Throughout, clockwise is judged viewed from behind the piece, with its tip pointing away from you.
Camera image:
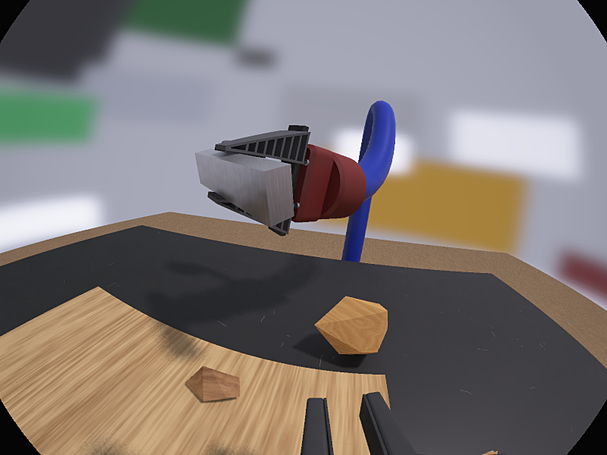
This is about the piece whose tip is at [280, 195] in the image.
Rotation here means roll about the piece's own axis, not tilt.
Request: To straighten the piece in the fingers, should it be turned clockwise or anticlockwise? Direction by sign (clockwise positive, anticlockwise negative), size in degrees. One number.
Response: -20
